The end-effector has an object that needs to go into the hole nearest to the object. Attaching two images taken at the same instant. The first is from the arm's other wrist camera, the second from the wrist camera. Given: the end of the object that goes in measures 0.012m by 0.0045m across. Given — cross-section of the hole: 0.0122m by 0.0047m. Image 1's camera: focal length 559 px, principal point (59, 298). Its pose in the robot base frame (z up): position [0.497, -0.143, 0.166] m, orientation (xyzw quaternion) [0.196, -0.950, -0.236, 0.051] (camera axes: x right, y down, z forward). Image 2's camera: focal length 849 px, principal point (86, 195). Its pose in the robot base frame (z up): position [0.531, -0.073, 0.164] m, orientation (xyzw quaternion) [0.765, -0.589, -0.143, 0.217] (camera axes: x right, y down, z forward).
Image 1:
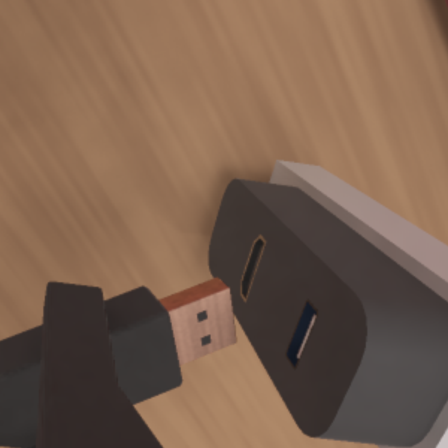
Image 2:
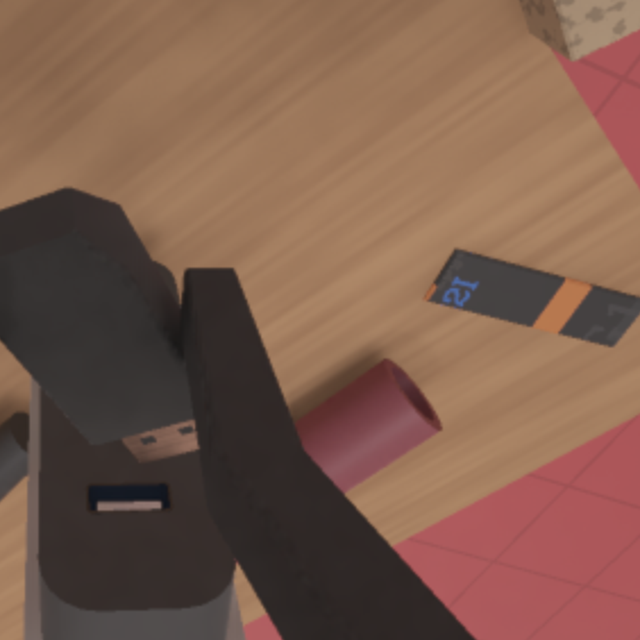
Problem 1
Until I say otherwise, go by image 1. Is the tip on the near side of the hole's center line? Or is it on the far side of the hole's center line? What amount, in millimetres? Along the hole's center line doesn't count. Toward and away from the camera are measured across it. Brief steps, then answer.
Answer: Image 1: tip at (227, 310), hole at (301, 334)
Image 2: tip at (179, 439), hole at (129, 497)
Let g be the gap along the axis, d the offset away from image 1's camera, and s the offset downward in image 1
s ≈ -2.8 mm
In image 1 it looks 12.1 mm out along the axis: 0.89 g + 0.46 d + 0.01 s = 12.1
In image 2 it looks 6.5 mm across the axis (right is positive): -0.56 d - 0.83 s = 6.5
Solving: g = 17.5 mm, d = -7.5 mm
Answer: 7.5 mm to the near side
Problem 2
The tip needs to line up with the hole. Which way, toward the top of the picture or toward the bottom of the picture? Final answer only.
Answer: down
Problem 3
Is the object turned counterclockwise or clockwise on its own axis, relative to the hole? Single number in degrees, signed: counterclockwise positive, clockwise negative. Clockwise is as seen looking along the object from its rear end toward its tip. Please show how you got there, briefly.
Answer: Across its tip, its midline runs from (224, 281) to (231, 336)
Matched to the hole, that would run from (223, 281) to (231, 337)
So it's rolled about 2° clockwise
Answer: -2
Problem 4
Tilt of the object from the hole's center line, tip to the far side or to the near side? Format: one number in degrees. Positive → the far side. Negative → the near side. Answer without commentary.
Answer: 2
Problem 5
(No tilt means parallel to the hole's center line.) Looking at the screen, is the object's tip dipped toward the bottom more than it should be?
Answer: No
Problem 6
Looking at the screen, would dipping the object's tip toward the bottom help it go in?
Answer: Yes
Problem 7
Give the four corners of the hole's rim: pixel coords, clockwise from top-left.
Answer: (307, 300), (317, 313), (295, 368), (286, 354)
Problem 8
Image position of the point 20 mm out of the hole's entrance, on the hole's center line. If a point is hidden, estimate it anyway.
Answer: (199, 322)
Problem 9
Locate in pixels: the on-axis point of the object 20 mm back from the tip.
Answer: (122, 351)
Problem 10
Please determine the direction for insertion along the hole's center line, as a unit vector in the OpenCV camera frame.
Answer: [0.99, 0.12, 0.07]
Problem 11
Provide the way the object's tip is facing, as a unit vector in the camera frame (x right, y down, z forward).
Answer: [0.93, -0.36, 0.08]
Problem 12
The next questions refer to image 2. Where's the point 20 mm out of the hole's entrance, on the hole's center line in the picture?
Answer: (132, 399)
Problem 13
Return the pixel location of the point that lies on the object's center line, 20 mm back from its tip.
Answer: (125, 365)
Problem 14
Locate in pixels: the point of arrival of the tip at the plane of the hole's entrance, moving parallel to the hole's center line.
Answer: (172, 525)
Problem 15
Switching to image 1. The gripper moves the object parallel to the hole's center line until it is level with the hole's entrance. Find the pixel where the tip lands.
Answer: (324, 322)
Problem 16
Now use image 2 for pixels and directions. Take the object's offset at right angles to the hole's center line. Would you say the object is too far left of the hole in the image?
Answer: No
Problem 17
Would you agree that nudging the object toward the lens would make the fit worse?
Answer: Yes
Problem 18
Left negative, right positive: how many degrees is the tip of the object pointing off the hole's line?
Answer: 21°
